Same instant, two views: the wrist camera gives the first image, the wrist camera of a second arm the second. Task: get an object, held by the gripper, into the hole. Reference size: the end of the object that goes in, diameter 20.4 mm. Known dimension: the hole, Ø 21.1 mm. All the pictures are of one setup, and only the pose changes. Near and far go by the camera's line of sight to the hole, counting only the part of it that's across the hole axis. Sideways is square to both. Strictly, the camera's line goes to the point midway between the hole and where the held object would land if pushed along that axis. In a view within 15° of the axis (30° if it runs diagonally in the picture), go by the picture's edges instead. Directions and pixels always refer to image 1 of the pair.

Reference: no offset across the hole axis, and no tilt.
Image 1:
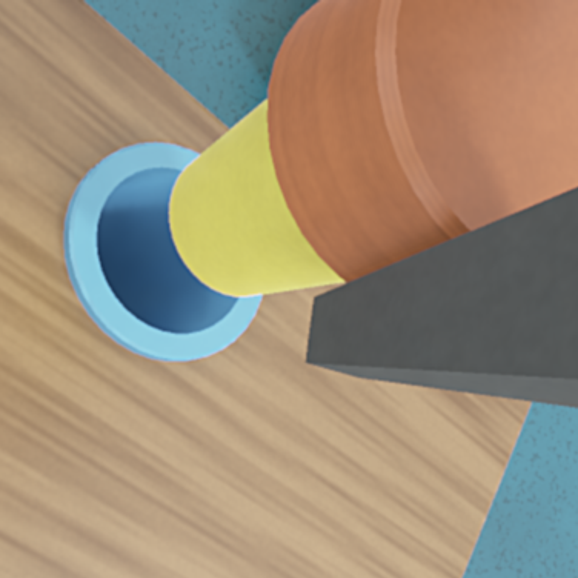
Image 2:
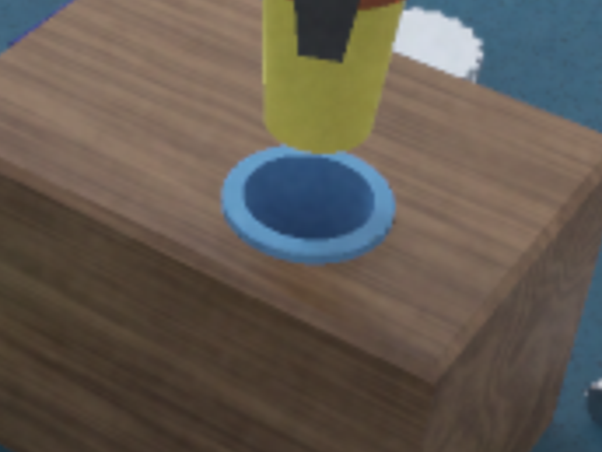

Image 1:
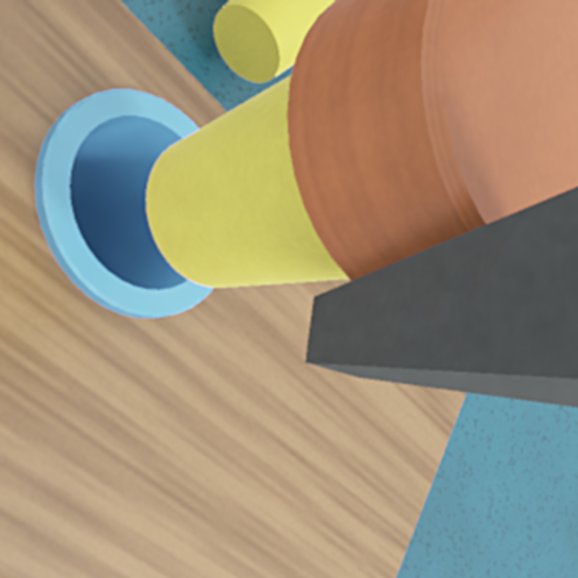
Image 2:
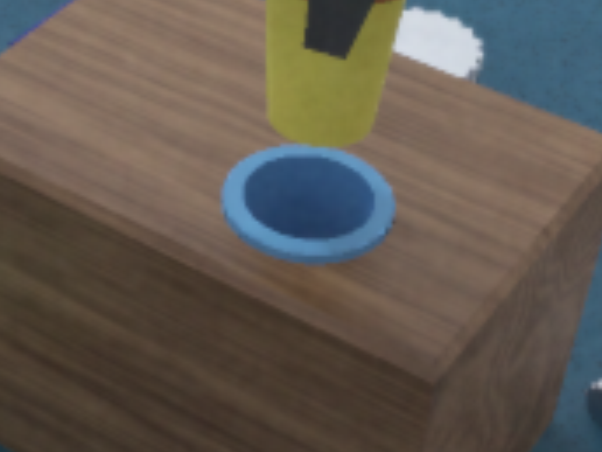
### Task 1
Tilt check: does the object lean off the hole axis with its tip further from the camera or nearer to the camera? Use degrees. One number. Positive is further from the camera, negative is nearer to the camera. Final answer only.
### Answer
0
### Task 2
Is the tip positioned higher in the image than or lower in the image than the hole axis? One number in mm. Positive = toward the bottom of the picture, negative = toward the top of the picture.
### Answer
3
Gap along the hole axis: 13 mm

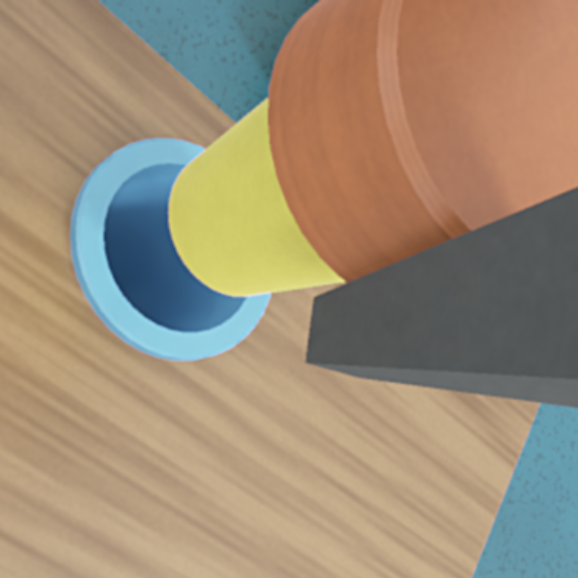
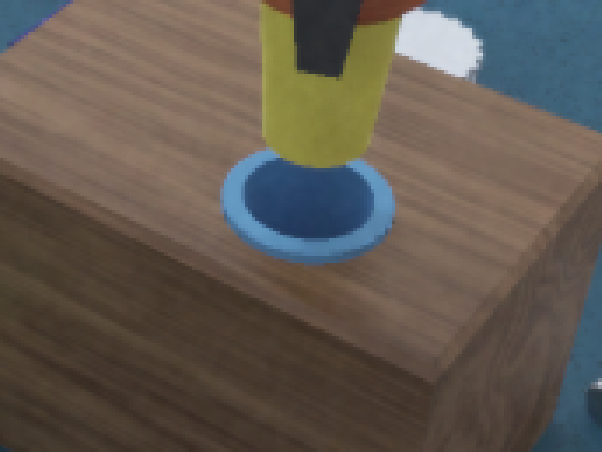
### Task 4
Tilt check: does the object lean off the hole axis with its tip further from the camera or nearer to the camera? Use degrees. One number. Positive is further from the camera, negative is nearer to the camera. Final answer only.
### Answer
0
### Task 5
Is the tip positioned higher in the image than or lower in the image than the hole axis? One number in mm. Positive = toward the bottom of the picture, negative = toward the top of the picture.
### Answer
0
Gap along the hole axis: 13 mm

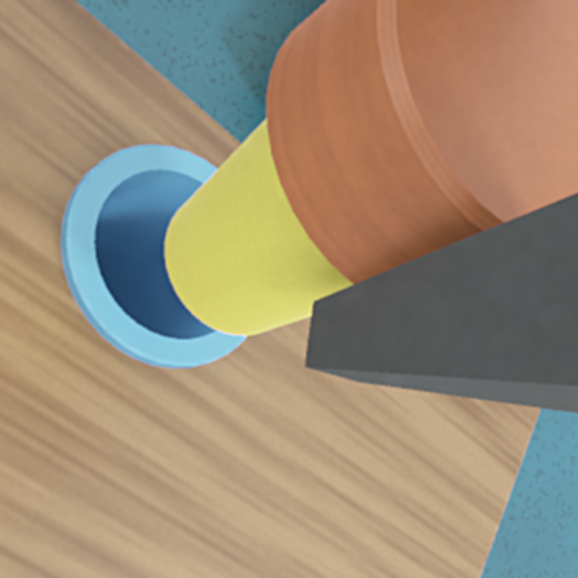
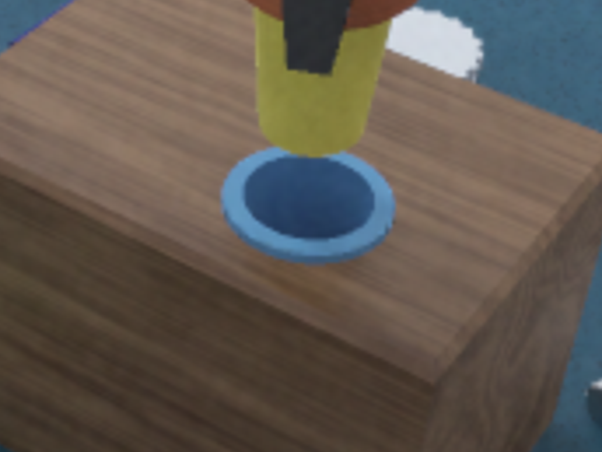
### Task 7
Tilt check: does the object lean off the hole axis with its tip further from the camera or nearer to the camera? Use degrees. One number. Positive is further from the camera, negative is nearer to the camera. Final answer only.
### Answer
-3
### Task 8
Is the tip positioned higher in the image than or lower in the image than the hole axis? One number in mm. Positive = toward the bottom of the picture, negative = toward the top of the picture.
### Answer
4
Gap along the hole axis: 12 mm
